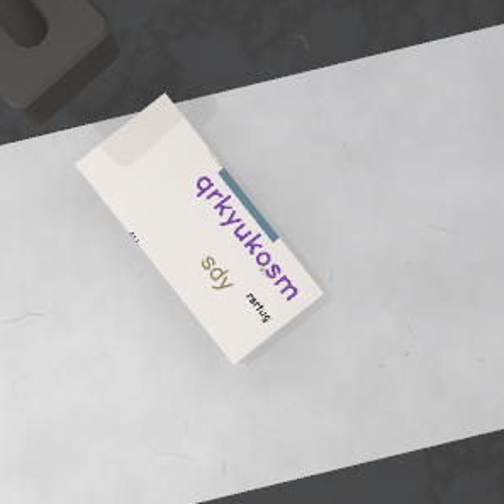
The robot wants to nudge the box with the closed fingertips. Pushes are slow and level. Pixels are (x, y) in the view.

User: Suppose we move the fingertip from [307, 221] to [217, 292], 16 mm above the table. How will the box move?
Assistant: It slides, and turns clockwise by about 40° (seen from above).

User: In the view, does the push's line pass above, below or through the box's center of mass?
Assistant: Below it

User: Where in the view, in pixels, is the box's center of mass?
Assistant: [200, 232]
